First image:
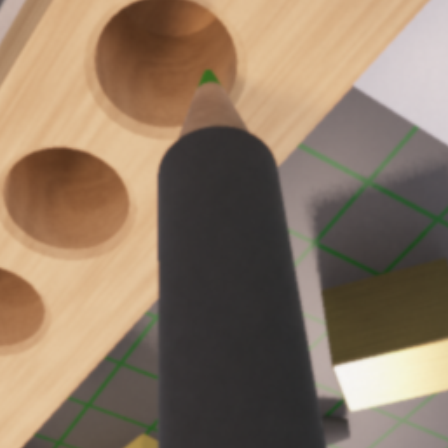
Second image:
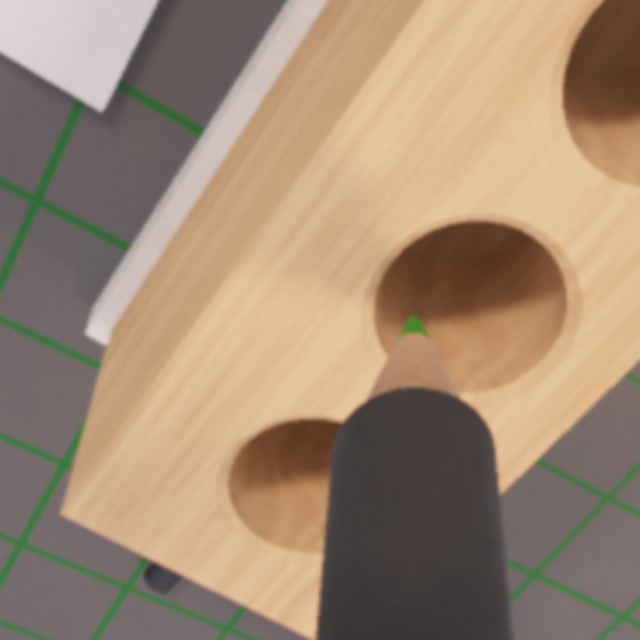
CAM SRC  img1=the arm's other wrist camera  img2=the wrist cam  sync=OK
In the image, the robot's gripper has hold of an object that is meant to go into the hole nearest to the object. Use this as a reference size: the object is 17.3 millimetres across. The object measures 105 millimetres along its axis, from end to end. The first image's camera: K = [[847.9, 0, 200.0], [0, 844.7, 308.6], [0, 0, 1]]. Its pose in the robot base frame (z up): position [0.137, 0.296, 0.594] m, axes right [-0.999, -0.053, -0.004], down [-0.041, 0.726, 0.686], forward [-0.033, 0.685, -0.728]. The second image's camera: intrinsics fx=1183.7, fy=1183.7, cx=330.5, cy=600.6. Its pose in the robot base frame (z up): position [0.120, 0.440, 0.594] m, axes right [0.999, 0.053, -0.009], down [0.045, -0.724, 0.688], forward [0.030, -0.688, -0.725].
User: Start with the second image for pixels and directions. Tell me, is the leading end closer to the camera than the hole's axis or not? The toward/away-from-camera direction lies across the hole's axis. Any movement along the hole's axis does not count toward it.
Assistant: Yes
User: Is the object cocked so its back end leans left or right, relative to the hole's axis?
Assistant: Left
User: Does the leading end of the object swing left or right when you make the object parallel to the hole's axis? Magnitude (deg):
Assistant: 2 degrees left
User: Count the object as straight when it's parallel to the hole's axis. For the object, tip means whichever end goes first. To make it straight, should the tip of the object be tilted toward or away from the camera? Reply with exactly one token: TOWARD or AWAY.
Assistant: TOWARD
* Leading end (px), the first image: (208, 73)
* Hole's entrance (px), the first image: (165, 69)
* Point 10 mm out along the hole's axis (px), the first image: (163, 99)
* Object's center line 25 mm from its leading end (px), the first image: (216, 160)
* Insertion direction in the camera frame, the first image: [0.00, -0.69, 0.73]
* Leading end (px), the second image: (413, 322)
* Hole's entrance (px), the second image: (470, 318)
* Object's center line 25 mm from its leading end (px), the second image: (413, 436)
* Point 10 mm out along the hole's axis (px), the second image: (477, 361)
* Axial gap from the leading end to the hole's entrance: 1.2 mm
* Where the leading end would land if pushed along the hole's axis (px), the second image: (413, 317)
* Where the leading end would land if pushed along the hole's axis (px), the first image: (208, 70)
